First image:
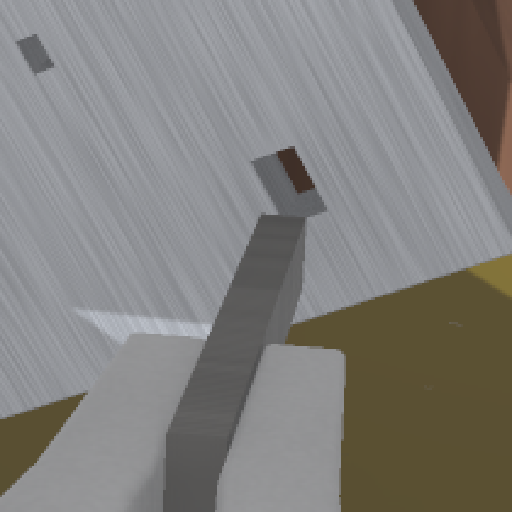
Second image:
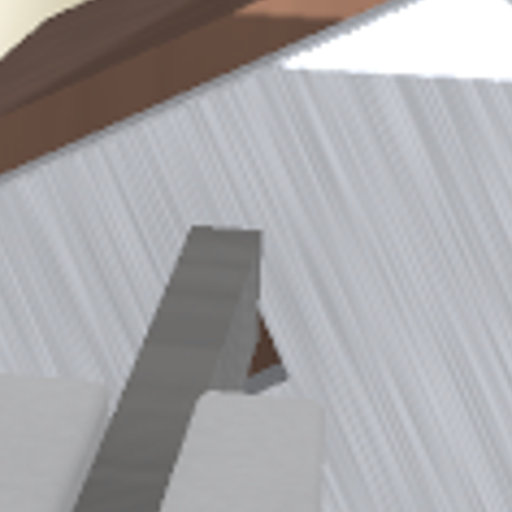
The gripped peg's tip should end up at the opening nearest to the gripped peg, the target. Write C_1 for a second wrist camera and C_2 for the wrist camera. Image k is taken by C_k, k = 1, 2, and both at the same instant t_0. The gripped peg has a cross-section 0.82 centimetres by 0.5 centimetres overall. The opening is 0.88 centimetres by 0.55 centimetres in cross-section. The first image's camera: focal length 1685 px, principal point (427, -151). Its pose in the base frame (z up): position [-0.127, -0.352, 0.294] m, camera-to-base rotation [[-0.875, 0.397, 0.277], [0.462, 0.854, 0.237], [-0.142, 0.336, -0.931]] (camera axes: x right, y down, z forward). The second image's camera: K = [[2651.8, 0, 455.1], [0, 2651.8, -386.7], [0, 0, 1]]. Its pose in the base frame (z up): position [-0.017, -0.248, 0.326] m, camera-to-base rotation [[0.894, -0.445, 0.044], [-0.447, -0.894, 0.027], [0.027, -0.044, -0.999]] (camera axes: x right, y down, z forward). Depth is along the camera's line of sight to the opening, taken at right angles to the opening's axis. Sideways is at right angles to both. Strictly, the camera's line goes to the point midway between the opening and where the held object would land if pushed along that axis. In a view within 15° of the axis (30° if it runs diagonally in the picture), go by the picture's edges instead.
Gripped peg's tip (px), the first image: (281, 251)
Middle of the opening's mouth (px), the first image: (289, 186)
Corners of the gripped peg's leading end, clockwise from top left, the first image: (261, 213), (306, 217), (302, 288), (257, 284)
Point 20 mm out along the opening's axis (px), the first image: (245, 289)
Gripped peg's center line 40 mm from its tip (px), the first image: (215, 429)
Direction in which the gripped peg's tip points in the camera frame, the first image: [0.06, -0.15, 0.99]
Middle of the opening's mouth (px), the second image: (230, 338)
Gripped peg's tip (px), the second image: (224, 283)
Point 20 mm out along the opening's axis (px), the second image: (212, 410)
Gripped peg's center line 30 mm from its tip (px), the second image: (150, 487)
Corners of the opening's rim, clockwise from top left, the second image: (170, 298), (240, 266), (289, 379), (219, 411)
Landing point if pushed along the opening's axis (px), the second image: (228, 268)
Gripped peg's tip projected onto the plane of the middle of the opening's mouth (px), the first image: (292, 224)
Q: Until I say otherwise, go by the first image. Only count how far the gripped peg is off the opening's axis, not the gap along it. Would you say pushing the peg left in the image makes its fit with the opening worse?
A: No
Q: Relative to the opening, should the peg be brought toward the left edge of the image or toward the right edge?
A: It should be brought toward the left edge.
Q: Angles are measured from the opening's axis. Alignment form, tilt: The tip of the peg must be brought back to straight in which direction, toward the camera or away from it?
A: The tip must be brought back 12° toward the camera.
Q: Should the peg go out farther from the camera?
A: No
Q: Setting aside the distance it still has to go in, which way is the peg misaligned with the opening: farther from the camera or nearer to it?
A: Farther
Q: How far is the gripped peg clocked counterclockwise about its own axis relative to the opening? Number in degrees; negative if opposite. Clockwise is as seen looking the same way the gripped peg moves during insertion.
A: -28
